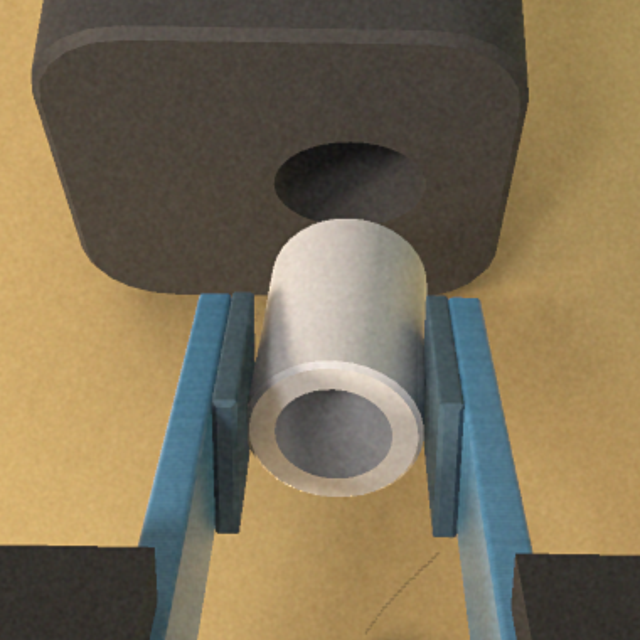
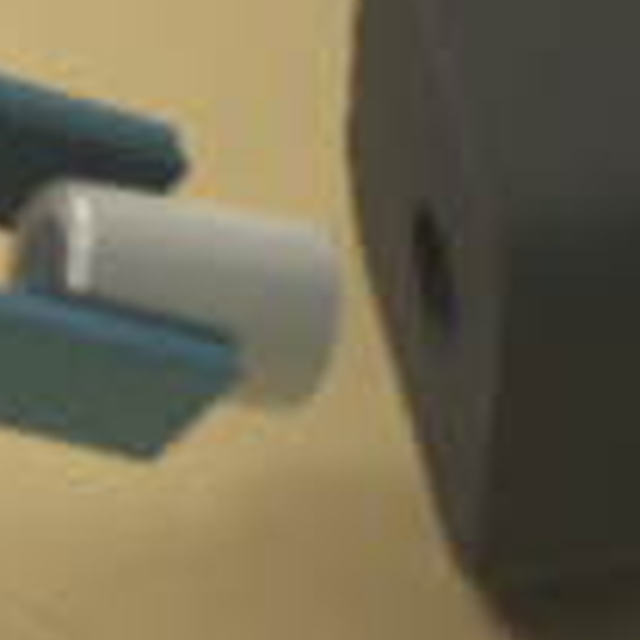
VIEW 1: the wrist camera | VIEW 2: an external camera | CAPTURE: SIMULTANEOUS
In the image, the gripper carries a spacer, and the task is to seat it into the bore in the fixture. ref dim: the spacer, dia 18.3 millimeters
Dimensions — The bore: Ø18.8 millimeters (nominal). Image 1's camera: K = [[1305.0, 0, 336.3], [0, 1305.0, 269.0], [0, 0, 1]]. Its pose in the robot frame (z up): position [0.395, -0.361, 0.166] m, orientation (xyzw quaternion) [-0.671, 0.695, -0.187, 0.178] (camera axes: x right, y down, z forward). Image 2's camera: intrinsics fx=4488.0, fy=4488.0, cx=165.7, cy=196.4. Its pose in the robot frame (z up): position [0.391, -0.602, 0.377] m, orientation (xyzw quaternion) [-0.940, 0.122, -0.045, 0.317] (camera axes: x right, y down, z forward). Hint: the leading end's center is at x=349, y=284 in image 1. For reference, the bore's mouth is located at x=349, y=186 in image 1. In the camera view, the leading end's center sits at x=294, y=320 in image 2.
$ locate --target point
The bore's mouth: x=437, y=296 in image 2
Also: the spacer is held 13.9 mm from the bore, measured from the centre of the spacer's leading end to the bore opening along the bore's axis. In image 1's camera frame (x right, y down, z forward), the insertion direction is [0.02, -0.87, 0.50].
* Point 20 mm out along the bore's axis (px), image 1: x=347, y=329
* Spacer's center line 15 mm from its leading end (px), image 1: x=341, y=362
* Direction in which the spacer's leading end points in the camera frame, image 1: [0.07, -0.56, 0.82]
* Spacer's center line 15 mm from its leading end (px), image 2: x=154, y=296
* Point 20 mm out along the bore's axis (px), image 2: x=232, y=330
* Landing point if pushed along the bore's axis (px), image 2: x=437, y=296
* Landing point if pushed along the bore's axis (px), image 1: x=350, y=186

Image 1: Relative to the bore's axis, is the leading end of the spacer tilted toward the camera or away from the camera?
Away

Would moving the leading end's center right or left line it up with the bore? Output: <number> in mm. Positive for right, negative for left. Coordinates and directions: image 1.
-0.1

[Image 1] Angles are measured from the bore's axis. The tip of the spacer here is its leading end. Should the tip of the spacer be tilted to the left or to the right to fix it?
The tip should be tilted to the left.

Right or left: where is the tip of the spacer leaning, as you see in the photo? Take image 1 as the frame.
right
